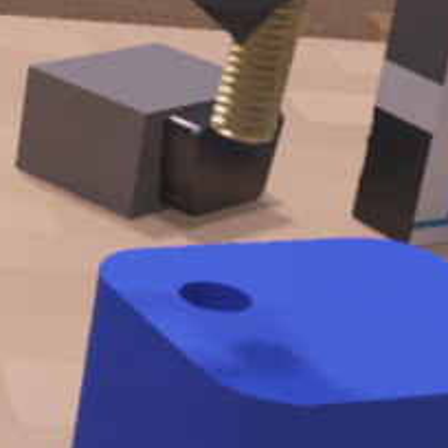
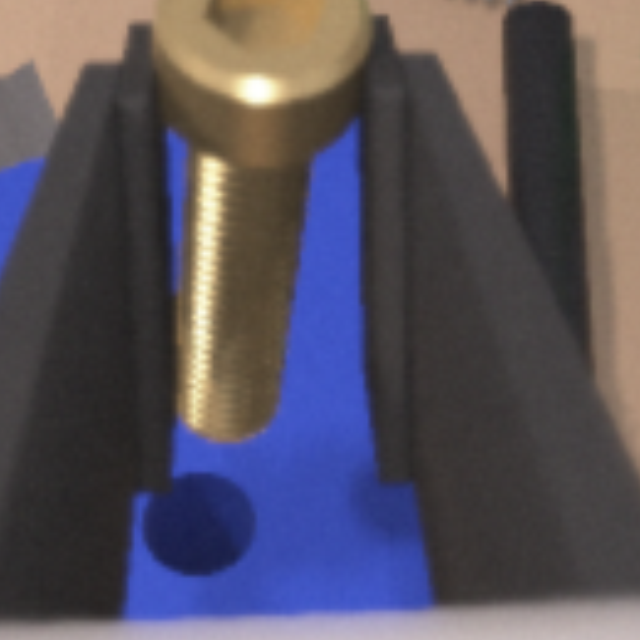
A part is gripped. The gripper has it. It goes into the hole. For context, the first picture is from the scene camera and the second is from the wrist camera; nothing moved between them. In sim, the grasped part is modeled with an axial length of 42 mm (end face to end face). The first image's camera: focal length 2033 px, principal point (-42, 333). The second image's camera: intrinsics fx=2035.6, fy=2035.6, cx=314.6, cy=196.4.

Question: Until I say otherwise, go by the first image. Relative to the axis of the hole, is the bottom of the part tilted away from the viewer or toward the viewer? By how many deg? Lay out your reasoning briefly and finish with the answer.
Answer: If it were straight, the part would be seen about 73° from end-on
It's seen about 69° from end-on
Its top leans 73 - 69 = 4° toward the viewer, so its bottom points away from the viewer
Answer: away, 4°
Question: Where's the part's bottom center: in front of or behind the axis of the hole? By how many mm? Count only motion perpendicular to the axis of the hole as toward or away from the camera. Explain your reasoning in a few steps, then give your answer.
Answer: The first image: bottom at (241, 130), hole at (215, 296)
The second image: bottom at (226, 398), hole at (198, 523)
Let g be the gap along the axis, d the offset away from the first image's camera, and s the offset to the right in the first image
s ≈ -0.4 mm
In the first image it looks 20.1 mm out along the axis: 0.93 g + 0.38 d = 20.1
In the second image it looks 2.7 mm across the axis (right is positive): -0.92 d + 0.39 s = 2.7
Solving: g = 22.9 mm, d = -3.1 mm
Answer: in front, 3.1 mm
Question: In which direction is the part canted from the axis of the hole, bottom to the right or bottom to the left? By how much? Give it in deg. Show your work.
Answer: Bottom at (241, 130)
10 mm back along its center line: (261, 52)
If it were straight, that would be at (256, 49)
The difference has a component of 5.3 px to the right
At about 8.57 px/mm, that's 5.3 / 8.57 = 0.6 mm
Its top leans asin(0.6 / 10) = 3° that way, so its bottom points to the left
Answer: left, 3°
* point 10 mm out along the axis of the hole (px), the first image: (228, 222)
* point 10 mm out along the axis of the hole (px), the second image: (194, 466)
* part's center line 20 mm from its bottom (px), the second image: (242, 235)
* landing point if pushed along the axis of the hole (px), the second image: (233, 538)
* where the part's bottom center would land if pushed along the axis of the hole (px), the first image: (210, 305)
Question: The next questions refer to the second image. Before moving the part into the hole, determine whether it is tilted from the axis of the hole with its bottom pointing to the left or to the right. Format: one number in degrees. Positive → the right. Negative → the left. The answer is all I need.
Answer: -5
